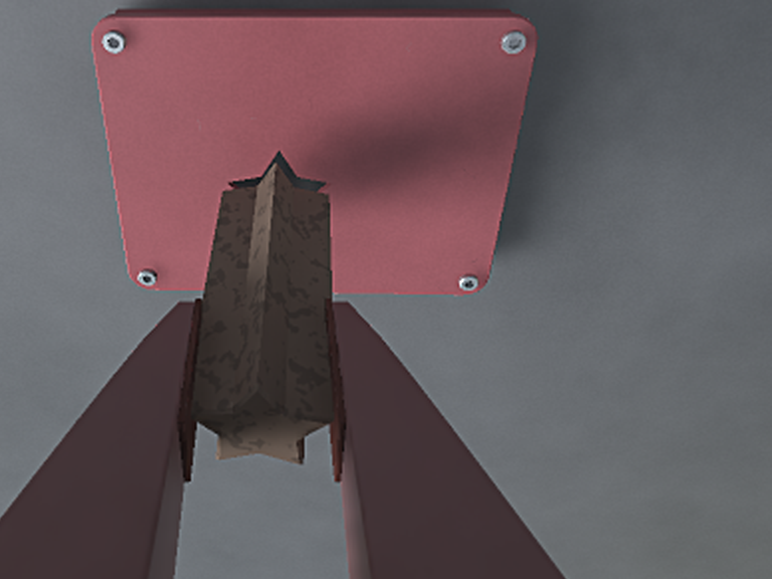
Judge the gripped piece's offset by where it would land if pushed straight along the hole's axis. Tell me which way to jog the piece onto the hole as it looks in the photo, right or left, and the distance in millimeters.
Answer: Right, 0.8 millimeters

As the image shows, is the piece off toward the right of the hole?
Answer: No

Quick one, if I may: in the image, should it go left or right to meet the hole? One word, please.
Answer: right

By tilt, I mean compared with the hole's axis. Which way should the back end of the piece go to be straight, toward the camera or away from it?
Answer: Toward the camera, by 7°.

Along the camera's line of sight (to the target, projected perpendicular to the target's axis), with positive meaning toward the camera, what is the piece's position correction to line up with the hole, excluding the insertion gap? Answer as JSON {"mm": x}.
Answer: {"mm": -4.3}

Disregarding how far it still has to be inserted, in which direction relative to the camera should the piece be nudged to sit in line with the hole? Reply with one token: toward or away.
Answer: away
